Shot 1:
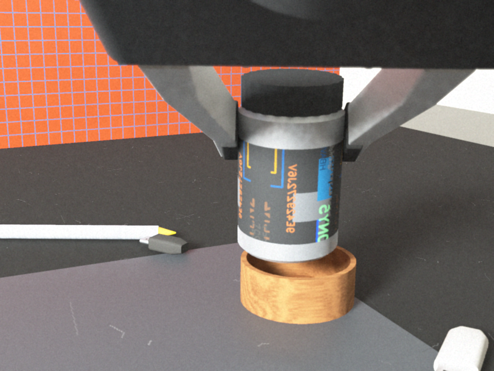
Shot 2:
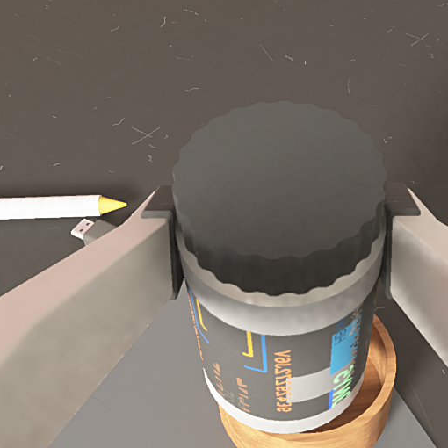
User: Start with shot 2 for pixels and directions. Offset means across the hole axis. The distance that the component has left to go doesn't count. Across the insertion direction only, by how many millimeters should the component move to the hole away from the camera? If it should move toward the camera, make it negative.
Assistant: +7 mm
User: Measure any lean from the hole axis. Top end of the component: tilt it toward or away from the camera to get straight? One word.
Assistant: away
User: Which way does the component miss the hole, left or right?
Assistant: left
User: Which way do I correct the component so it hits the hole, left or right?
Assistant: right
